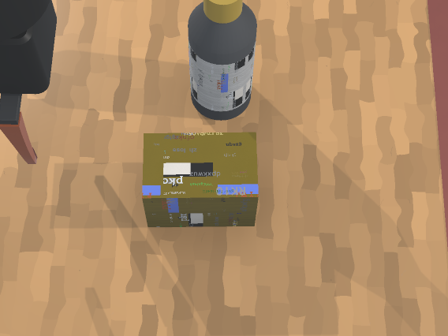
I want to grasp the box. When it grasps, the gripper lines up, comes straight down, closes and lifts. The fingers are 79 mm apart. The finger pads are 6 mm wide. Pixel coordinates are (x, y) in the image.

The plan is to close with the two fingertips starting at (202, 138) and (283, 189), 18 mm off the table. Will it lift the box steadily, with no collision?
No.
